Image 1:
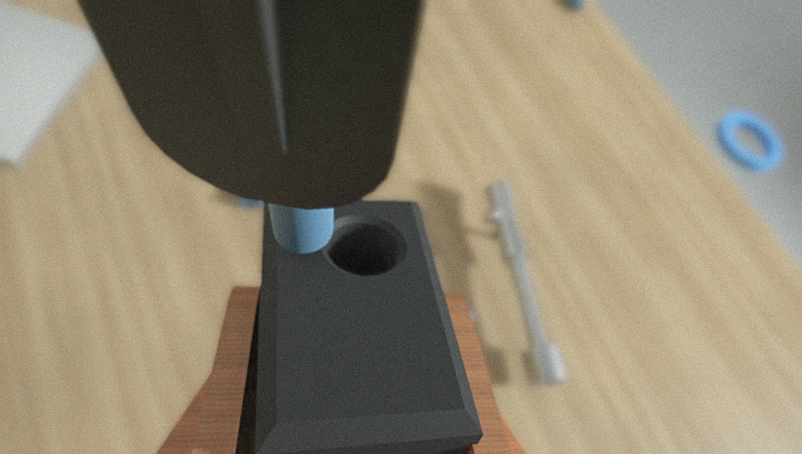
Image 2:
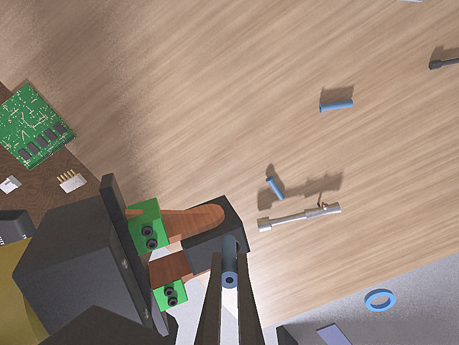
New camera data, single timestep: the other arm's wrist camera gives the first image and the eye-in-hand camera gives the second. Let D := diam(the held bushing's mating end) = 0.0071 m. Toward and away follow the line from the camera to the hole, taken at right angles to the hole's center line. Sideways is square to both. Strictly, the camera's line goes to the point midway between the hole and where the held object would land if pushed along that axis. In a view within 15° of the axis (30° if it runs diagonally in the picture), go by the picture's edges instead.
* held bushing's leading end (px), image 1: (303, 227)
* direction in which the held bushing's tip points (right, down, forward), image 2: [0.00, -0.35, 0.94]
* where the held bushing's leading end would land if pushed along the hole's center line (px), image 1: (302, 243)

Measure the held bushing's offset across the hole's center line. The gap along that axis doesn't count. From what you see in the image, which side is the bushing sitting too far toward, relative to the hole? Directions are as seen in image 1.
The left

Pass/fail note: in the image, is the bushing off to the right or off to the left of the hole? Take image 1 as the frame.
Off to the left
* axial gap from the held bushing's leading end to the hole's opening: 3 mm
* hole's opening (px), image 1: (364, 244)
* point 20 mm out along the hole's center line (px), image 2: (243, 271)
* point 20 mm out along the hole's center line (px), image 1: (385, 106)

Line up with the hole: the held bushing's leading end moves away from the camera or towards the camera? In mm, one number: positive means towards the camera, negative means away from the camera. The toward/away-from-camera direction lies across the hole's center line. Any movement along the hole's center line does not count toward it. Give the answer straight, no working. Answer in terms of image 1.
-1

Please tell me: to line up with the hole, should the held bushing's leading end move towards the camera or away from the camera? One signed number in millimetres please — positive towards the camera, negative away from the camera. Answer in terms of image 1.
-1

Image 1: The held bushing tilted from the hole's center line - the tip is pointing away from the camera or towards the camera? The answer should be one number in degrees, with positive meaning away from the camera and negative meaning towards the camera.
17

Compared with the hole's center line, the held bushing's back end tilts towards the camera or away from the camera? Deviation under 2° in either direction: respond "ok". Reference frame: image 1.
towards
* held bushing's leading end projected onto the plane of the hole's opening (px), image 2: (227, 237)

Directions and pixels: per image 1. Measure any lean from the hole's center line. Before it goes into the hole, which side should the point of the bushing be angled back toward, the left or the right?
It should be angled back toward the left.
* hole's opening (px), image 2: (231, 248)
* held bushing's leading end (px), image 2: (229, 240)
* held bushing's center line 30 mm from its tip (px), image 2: (229, 279)

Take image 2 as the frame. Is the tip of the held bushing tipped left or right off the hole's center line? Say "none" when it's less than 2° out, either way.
right

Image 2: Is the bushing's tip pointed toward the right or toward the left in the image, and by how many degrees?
Toward the right, 16°
